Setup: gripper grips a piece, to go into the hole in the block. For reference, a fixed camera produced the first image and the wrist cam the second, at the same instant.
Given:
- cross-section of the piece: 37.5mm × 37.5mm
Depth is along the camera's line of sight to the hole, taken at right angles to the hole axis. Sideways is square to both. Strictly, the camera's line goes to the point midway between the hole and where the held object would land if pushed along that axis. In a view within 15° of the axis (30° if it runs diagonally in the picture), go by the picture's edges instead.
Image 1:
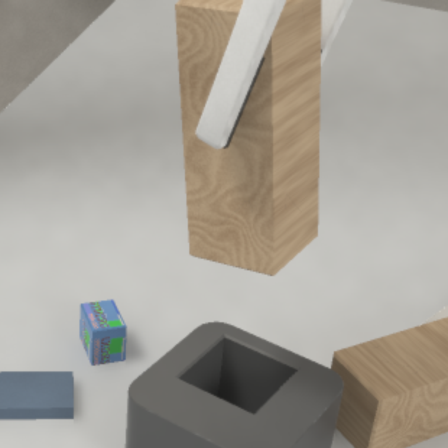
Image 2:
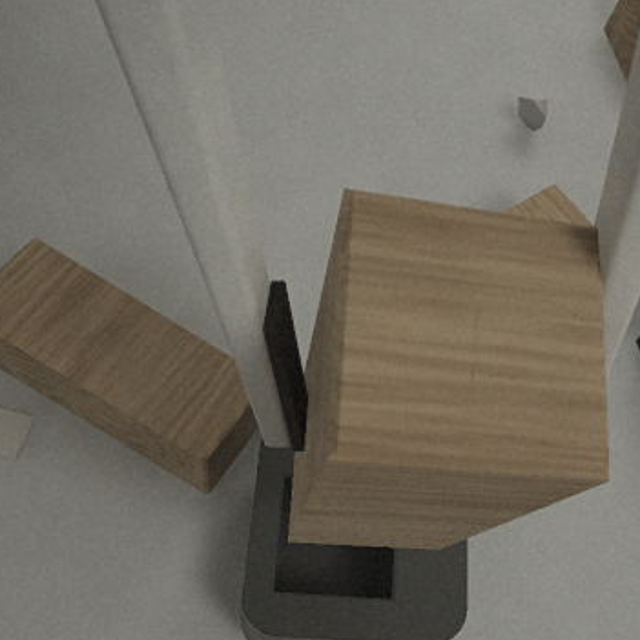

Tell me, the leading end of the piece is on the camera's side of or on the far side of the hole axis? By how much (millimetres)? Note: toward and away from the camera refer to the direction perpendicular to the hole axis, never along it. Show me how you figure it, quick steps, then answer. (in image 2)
Image 2: tip at (368, 472), hole at (338, 536)
Image 1: tip at (254, 247), hole at (238, 372)
Let g be the gap along the axis, d the offset away from image 2's camera, and s the offset to the right in image 2
s ≈ 0.0 mm
In image 2 it looks 17.8 mm out along the axis: 0.28 g + 0.96 d = 17.8
In image 1 it looks 50.0 mm out along the axis: 0.78 g - 0.46 d - 0.42 s = 50.0
Solving: g = 64.0 mm, d = -0.1 mm
Answer: camera's side, 0.1 mm
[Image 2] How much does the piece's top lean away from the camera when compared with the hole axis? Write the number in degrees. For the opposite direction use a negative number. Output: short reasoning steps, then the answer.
If it were straight, the piece would be seen about 22° from end-on
It's seen about 14° from end-on
Its top leans 22 - 14 = 8° towards the camera, so its tip points away from the camera
Answer: -8
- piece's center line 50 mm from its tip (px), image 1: (252, 127)
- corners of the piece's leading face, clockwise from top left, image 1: (194, 256), (238, 221), (314, 238), (272, 276)
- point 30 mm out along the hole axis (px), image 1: (246, 316)
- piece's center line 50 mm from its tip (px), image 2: (406, 422)
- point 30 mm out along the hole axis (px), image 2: (350, 510)
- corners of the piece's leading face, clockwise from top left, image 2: (303, 399), (437, 411), (433, 545), (293, 537)
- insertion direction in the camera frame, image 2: [-0.24, 0.40, 0.89]
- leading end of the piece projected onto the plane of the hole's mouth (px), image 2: (337, 536)
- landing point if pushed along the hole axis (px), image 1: (238, 372)
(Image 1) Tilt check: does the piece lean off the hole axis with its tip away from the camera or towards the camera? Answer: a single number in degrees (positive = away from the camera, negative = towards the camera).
-4
